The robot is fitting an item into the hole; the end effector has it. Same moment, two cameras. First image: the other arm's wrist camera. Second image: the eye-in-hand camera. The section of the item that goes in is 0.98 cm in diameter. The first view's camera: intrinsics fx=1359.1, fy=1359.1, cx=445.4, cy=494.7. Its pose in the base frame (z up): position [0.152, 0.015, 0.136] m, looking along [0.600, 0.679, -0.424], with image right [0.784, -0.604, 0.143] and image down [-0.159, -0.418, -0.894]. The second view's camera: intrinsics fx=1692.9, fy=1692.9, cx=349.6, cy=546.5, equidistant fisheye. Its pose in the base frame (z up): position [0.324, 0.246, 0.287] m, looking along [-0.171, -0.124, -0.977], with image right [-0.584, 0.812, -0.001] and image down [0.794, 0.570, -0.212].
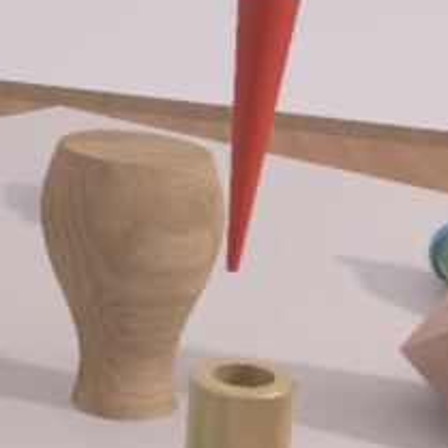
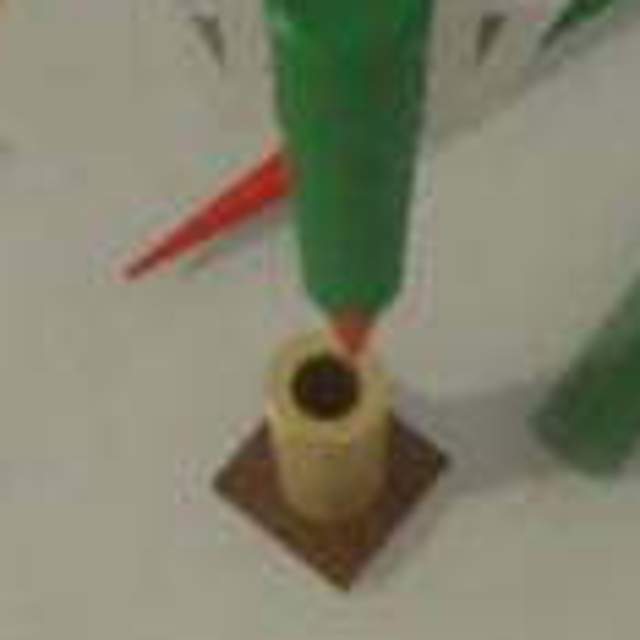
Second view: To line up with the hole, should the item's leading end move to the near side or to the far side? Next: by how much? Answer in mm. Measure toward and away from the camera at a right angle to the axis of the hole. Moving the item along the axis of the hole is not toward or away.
1 mm to the far side
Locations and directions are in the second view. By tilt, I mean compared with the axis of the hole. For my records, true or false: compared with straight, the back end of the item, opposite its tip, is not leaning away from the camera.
True
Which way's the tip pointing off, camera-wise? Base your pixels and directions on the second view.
Away from the camera.
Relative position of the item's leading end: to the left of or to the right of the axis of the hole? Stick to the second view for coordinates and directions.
right
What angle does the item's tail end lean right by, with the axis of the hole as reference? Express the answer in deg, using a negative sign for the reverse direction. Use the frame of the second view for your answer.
0
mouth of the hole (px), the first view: (243, 375)
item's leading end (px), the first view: (231, 271)
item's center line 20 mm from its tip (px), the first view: (248, 147)
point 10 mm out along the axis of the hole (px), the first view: (248, 318)
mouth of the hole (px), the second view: (326, 386)
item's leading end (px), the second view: (353, 351)
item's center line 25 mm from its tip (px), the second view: (352, 311)
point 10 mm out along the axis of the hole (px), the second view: (325, 365)
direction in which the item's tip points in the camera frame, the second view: [0.00, 0.08, 1.00]
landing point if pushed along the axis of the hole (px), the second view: (353, 389)
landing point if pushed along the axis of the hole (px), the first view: (224, 369)
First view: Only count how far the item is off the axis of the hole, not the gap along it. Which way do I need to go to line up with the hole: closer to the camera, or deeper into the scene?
Closer to the camera.
